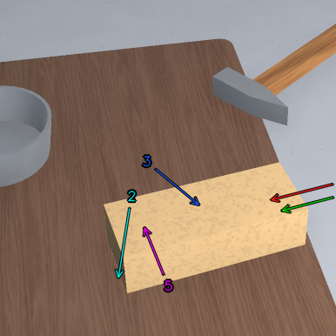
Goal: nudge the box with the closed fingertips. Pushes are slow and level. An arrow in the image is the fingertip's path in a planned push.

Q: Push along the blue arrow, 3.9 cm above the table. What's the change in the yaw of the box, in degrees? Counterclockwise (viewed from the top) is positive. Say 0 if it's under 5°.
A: 0
